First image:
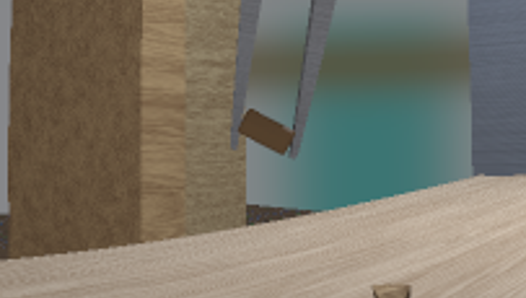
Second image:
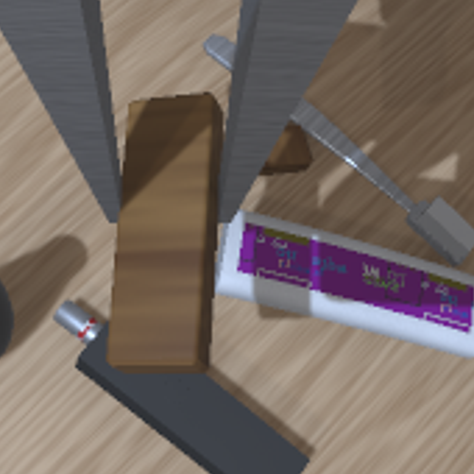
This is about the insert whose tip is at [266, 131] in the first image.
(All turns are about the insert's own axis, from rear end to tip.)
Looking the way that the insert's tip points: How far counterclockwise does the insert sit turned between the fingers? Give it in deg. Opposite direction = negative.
18.9
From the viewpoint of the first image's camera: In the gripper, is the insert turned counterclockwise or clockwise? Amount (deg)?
clockwise, 18.9°
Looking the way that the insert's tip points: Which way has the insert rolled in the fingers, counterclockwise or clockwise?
counterclockwise
